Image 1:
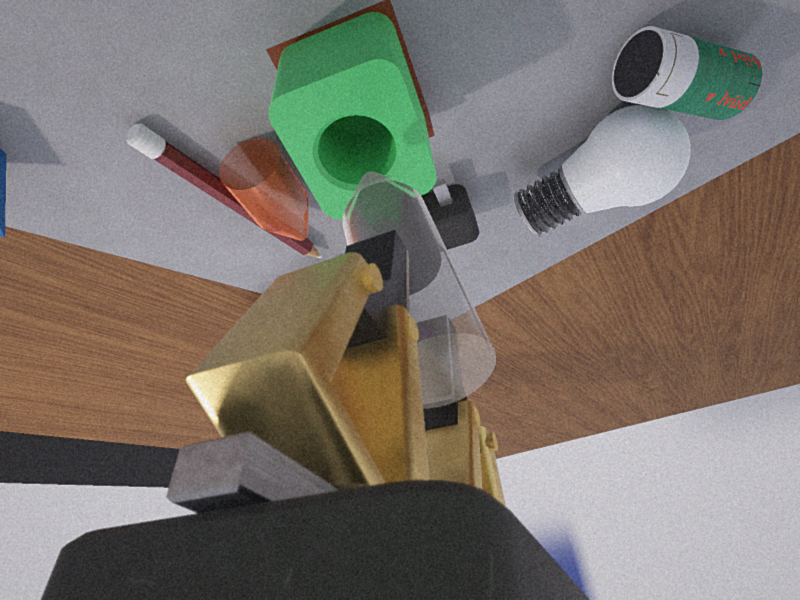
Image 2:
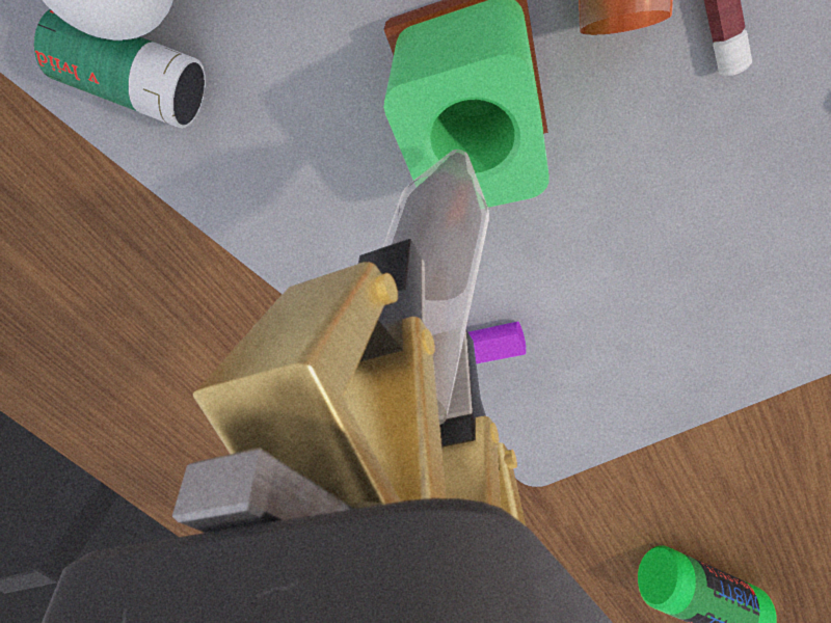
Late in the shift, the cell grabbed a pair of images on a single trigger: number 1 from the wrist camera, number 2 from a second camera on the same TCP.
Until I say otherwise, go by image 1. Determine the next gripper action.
Tilt the grasped object's tail end 9° to the left and 4° away from the viewer, pivoting on its leading end. Move the grasped object 4.1 mm to the left and 2.0 mm toward the viewer. Then slide it straight in.
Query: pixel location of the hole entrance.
[357, 154]
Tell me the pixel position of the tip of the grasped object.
[371, 180]
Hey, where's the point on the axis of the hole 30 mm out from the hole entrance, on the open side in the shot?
[358, 211]
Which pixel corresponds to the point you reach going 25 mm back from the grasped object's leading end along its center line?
[386, 224]
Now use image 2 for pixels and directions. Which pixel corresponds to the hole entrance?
[472, 141]
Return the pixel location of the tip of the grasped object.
[458, 158]
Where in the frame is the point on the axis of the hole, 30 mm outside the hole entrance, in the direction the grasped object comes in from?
[471, 206]
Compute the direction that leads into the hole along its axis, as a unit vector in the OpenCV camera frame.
[0.07, -0.79, 0.61]
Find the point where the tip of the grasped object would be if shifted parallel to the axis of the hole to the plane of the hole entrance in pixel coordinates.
[459, 135]
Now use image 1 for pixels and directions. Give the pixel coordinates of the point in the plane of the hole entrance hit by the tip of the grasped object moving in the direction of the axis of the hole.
[370, 159]
